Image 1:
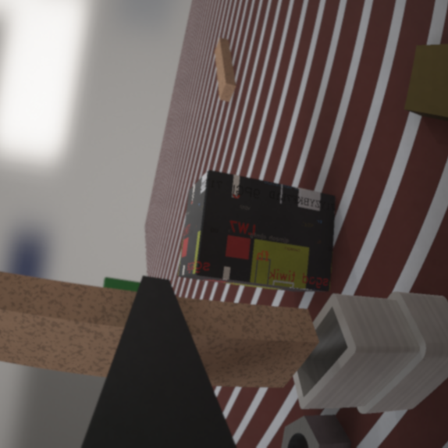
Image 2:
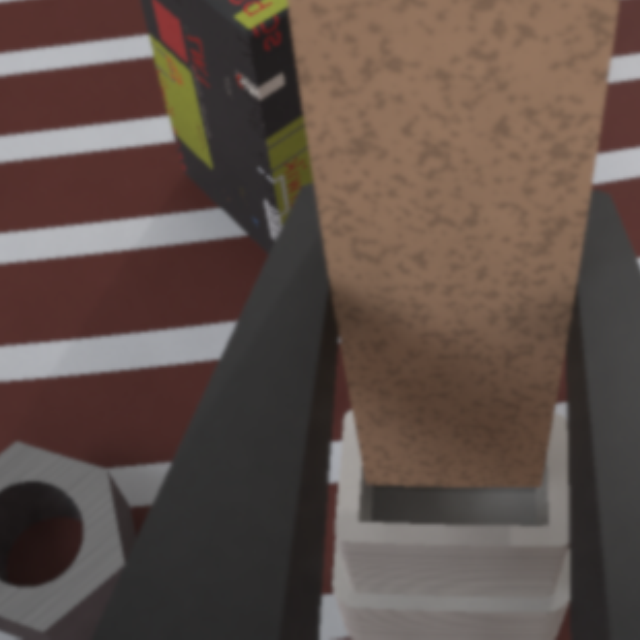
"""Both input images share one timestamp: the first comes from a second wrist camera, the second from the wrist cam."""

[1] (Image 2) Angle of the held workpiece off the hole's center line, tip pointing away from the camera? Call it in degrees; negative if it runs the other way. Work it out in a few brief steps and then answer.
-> Tip at x=454, y=447
50 mm back along its center line: x=454, y=154
If it were straight, that would be at x=460, y=146
The difference has a component of 8.2 px toward the camera
At about 10.55 px/mm, that's 8.2 / 10.55 = 0.8 mm
Its back end leans asin(0.8 / 50) = 1° that way, so its tip points away from the camera
=> 1
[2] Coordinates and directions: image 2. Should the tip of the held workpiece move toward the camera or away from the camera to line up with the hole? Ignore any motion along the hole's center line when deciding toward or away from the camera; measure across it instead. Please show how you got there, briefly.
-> Image 2: tip at x=454, y=447, hole at x=454, y=477
Image 1: tip at x=295, y=349, hole at x=318, y=354
Let g be the gap along the axis, d the offset away from image 2's camera, and s the offset to the right in image 2
s ≈ -0.1 mm
In image 2 it looks 3.3 mm out along the axis: 0.4 g + 0.92 d = 3.3
In image 1 it looks 5.4 mm out along the axis: 0.85 g + 0.32 d - 0.42 s = 5.4
Solving: g = 5.9 mm, d = 1.0 mm
=> Toward
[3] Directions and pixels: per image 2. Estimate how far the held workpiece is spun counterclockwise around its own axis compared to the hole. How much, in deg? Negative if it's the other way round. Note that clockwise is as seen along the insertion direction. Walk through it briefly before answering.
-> Across its tip, its midline runs from x=368, y=445 to x=540, y=448
Matched to the hole, that would run from x=368, y=445 to x=540, y=448
So it's rolled about 0°
=> 0
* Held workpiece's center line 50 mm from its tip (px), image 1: x=74, y=330
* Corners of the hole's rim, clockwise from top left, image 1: x=332, y=306, x=347, y=347, x=303, y=397, x=293, y=358
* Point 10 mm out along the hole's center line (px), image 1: x=281, y=352
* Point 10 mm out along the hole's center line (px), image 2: x=455, y=439
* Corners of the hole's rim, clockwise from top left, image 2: x=364, y=428, x=546, y=432, x=549, y=525, x=357, y=521
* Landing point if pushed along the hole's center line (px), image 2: x=453, y=469
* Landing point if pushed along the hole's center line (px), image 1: x=317, y=350
